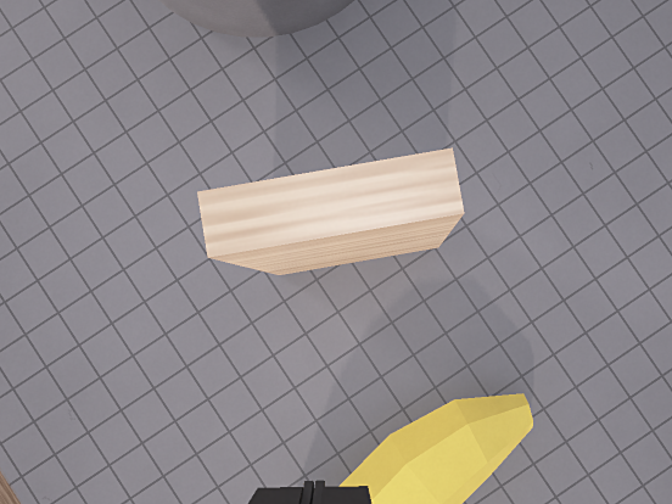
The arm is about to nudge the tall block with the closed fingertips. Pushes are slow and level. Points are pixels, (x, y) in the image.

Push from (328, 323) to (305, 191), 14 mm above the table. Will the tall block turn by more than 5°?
Yes
